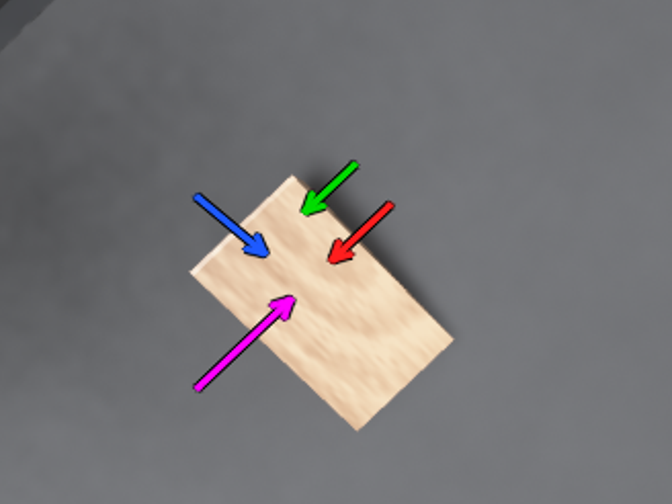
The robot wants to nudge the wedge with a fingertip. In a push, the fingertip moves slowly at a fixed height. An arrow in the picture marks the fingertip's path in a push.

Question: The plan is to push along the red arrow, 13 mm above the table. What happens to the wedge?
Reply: It slides along with almost no turn.
